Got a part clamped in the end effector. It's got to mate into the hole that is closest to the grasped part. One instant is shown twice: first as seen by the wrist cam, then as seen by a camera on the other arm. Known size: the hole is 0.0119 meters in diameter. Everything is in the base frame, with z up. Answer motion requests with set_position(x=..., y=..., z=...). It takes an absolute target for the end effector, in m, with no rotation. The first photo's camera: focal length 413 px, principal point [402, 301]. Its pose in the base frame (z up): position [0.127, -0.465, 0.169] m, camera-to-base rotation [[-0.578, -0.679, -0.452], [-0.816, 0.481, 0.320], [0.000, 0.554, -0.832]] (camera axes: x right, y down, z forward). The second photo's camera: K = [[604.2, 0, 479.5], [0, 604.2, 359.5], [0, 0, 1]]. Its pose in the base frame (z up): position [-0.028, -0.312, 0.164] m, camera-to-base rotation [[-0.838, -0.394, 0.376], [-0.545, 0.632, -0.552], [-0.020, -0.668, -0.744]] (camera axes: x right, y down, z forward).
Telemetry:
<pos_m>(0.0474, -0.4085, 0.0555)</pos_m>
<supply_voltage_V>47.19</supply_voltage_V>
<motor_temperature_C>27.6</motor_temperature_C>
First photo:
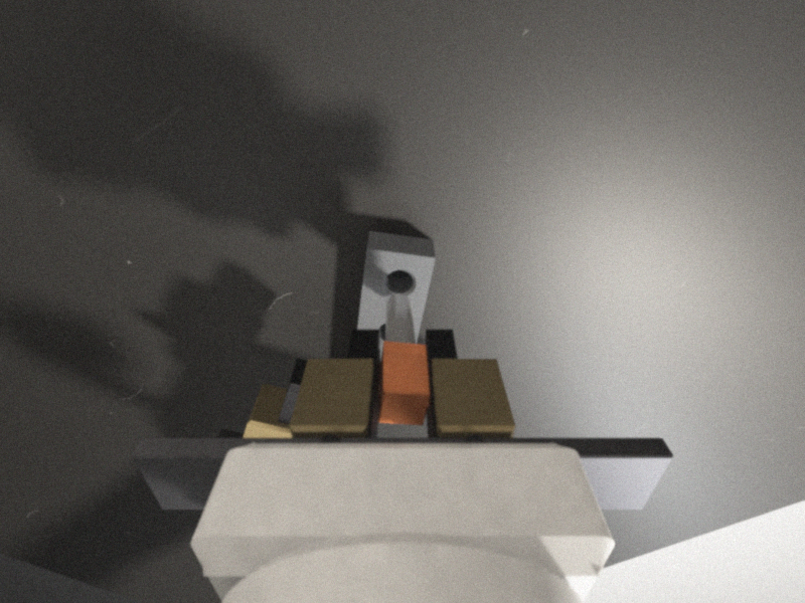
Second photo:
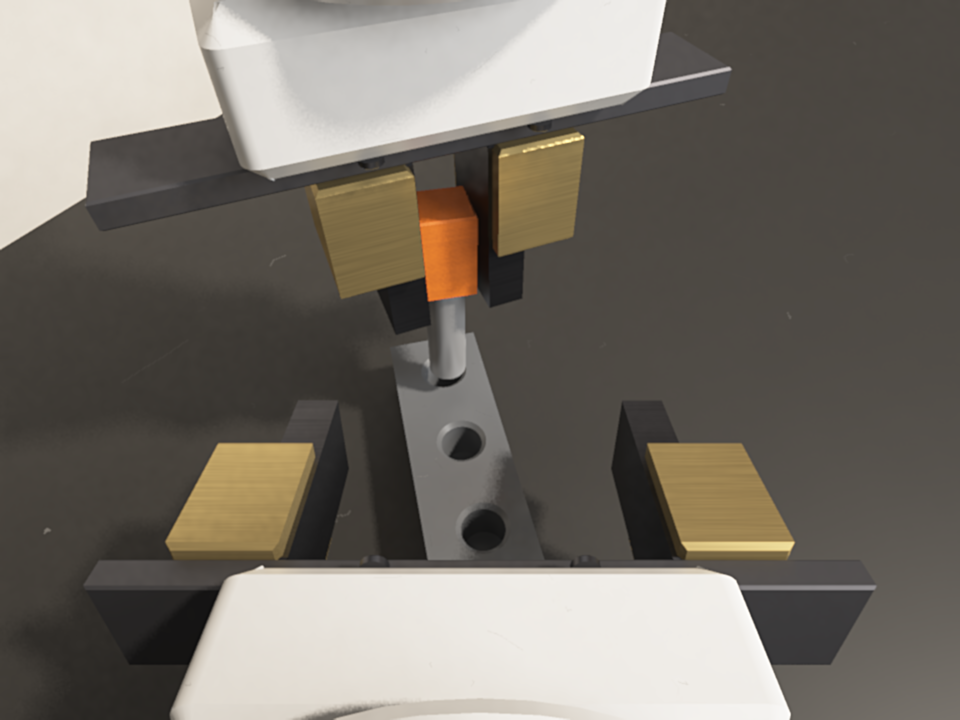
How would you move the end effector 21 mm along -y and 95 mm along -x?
set_position(x=-0.0476, y=-0.4295, z=0.0555)
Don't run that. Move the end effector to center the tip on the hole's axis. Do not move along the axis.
set_position(x=0.0518, y=-0.4119, z=0.0555)
